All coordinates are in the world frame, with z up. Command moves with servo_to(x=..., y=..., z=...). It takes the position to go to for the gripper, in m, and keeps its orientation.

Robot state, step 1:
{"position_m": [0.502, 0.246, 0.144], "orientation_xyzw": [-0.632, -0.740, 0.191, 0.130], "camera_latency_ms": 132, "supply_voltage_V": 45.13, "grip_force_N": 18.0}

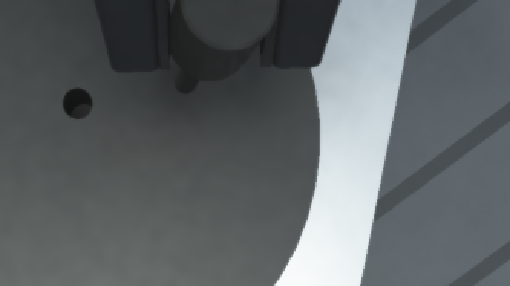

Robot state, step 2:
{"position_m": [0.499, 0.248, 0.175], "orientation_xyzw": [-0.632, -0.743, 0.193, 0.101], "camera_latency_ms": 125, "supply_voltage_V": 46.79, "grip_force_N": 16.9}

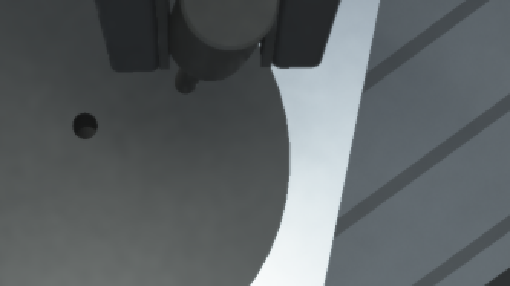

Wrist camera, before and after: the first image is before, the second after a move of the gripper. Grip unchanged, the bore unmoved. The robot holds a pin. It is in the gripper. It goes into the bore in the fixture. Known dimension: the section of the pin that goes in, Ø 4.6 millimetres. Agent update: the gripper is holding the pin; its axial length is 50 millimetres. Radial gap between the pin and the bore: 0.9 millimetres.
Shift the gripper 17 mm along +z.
servo_to(x=0.499, y=0.248, z=0.192)
